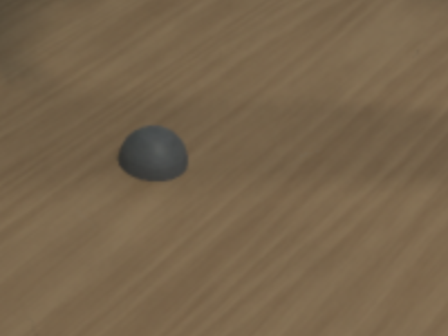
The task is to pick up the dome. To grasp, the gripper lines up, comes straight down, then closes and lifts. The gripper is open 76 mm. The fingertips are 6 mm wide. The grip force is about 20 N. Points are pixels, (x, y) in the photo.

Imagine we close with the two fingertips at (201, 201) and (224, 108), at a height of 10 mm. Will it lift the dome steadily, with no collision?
No
